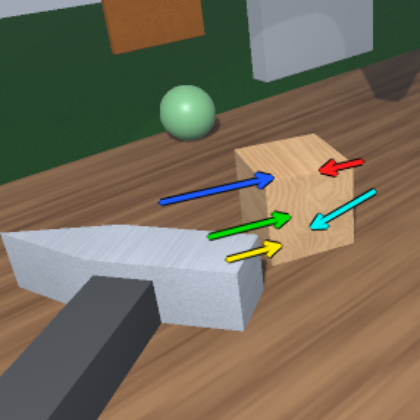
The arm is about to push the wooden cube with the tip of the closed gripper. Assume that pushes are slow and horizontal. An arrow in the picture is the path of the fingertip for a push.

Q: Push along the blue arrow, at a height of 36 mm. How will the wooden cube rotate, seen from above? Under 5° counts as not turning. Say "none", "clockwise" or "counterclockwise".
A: none

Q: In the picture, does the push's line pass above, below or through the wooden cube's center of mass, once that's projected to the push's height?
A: Through it

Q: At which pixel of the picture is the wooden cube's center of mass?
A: [294, 196]

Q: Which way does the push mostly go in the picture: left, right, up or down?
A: right
